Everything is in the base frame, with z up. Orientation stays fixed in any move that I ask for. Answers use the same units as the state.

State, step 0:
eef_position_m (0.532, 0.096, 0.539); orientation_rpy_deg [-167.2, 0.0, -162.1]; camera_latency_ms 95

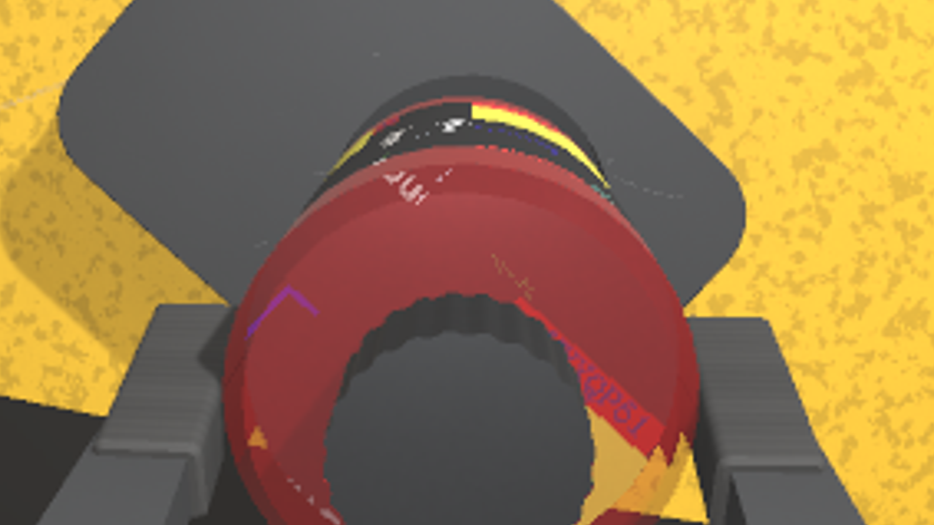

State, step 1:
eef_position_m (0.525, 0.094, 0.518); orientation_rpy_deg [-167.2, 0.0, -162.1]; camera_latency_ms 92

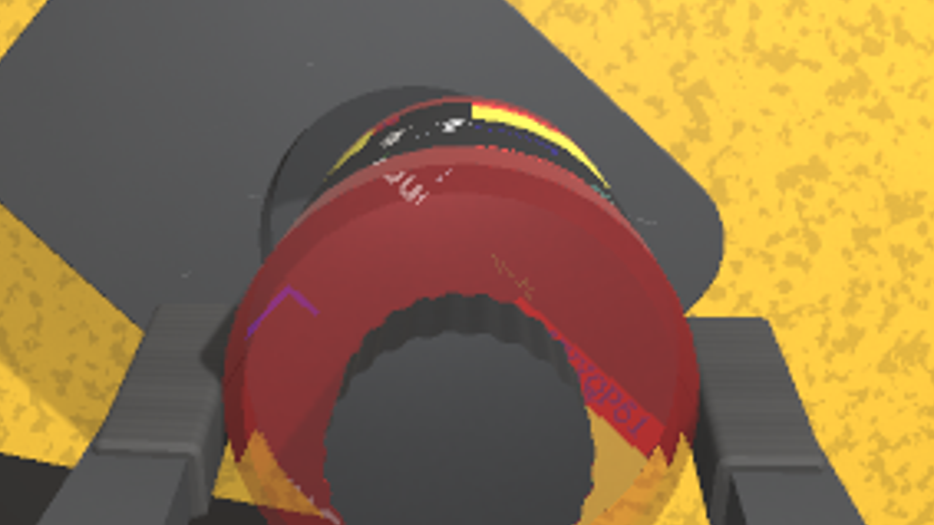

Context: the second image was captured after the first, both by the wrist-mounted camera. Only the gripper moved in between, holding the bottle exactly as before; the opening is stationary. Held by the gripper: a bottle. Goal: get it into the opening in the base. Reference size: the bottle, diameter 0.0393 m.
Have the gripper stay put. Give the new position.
(0.525, 0.094, 0.518)
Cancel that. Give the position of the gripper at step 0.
(0.532, 0.096, 0.539)
